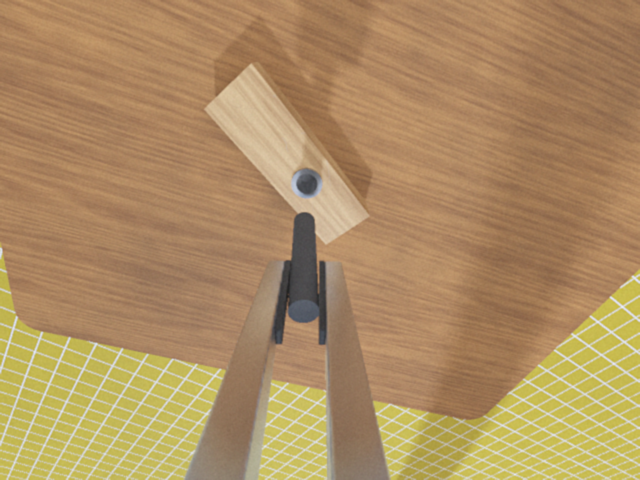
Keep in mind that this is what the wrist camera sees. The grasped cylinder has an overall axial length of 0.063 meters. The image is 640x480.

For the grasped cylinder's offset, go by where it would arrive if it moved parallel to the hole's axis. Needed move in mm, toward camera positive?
14.4 mm
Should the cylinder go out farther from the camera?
No
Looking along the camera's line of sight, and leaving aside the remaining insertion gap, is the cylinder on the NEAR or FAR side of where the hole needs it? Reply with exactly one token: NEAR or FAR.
FAR
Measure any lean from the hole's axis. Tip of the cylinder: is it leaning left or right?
Left.
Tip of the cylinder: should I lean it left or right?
Right.
